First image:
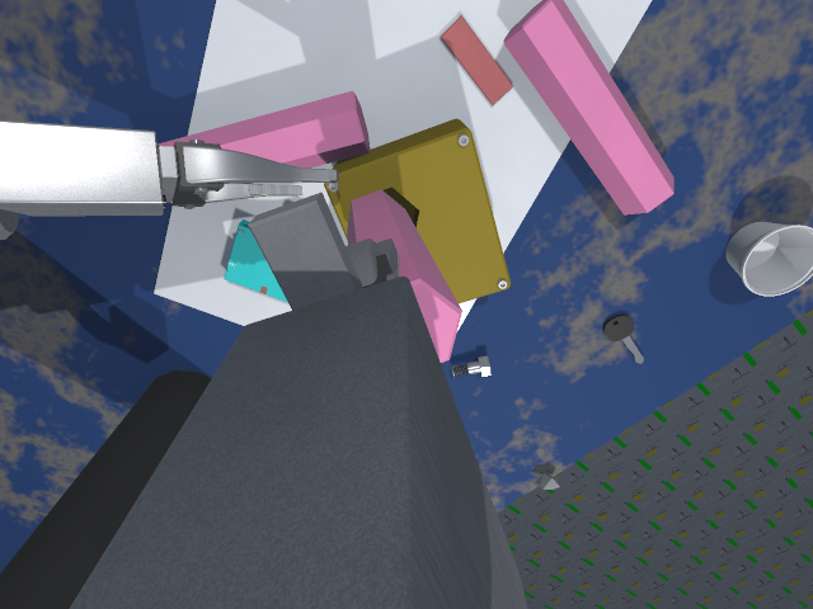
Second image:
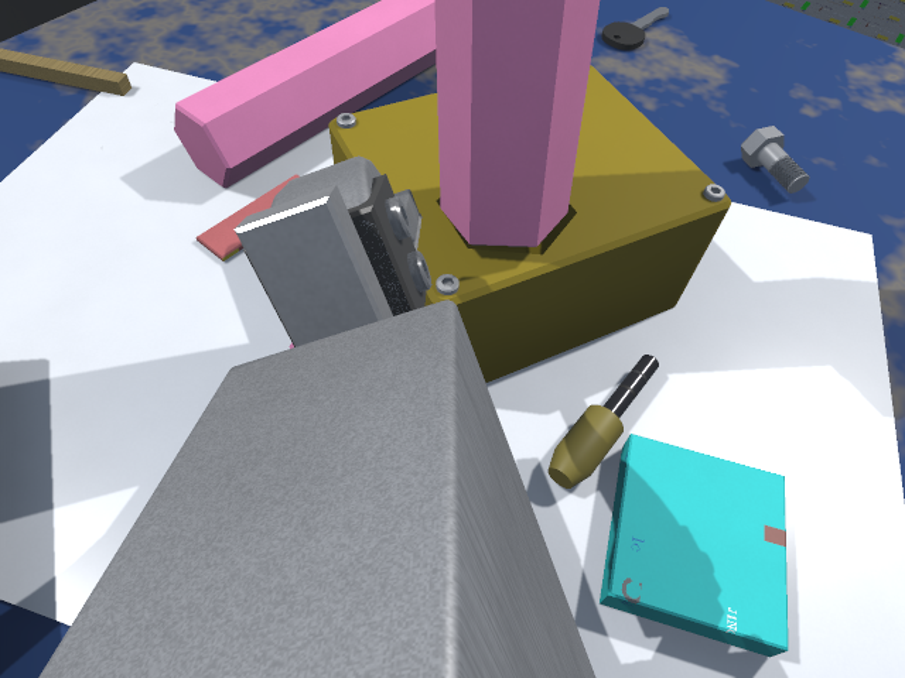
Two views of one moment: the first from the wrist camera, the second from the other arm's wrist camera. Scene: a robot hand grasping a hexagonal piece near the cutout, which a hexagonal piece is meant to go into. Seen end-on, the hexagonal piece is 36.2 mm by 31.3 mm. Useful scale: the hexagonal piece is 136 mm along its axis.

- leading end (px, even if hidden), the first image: (376, 219)
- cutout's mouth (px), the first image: (385, 222)
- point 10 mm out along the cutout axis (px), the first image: (385, 227)
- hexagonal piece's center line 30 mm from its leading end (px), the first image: (380, 234)
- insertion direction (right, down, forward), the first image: [0.00, -0.47, 0.88]
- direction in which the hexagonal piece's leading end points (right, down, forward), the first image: [-0.14, -0.43, 0.89]
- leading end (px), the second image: (503, 213)
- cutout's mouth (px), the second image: (506, 206)
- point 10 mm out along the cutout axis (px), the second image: (510, 180)
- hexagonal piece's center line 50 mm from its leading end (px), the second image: (514, 33)
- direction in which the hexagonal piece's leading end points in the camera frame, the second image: [0.01, 0.68, 0.74]
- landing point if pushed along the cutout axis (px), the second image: (502, 220)
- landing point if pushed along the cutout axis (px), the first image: (376, 218)
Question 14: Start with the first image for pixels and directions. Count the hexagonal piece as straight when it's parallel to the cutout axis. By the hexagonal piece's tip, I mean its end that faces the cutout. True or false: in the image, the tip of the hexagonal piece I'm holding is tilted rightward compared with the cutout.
False
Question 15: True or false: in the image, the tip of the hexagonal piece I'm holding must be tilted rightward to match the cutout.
True
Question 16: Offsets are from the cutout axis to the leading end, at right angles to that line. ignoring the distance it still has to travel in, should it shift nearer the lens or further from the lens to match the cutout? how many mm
further from the lens, 1.1 mm
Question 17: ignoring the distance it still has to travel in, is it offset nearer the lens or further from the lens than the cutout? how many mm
nearer the lens, 1.1 mm
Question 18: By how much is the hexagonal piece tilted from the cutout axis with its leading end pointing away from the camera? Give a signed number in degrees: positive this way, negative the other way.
+3.7
